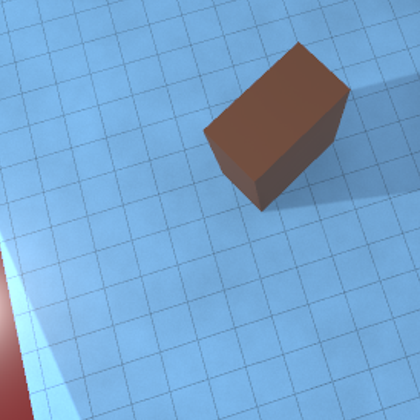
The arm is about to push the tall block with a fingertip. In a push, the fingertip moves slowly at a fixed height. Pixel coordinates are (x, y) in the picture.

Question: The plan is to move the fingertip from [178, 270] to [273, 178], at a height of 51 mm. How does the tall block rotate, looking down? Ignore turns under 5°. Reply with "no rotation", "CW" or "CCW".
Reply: CCW
